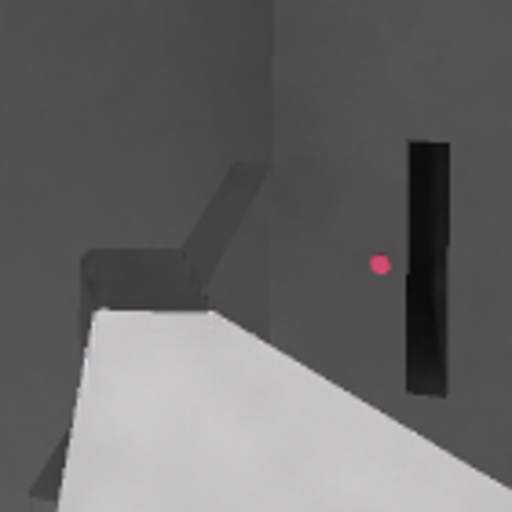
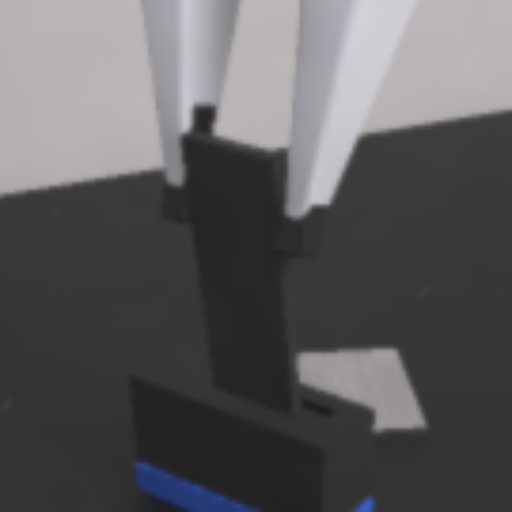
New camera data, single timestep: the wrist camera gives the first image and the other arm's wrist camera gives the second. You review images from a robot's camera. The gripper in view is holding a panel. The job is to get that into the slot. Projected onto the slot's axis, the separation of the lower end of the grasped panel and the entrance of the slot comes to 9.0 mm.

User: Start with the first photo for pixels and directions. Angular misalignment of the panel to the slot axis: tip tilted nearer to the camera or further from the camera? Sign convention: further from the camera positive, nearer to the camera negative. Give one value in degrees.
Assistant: 0
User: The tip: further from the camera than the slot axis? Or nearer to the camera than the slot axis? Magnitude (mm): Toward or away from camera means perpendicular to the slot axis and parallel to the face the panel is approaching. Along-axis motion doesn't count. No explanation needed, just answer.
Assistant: 0.9 mm further
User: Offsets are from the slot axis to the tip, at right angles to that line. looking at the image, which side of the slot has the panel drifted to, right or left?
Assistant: left
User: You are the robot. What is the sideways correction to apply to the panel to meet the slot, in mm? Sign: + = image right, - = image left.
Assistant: +18.4 mm
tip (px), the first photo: [252, 289]
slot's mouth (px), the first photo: [427, 268]
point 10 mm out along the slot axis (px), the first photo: [432, 304]
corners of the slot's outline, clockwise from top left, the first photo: [408, 139], [450, 143], [447, 398], [405, 392]
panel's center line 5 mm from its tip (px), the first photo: [243, 308]
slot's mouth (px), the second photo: [292, 399]
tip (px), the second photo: [256, 398]
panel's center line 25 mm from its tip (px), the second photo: [248, 320]
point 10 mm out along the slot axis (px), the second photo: [292, 368]
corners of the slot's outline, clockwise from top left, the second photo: [249, 388], [258, 382], [336, 410], [327, 416]
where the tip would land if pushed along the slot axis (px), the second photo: [257, 427]
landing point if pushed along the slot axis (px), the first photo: [256, 259]
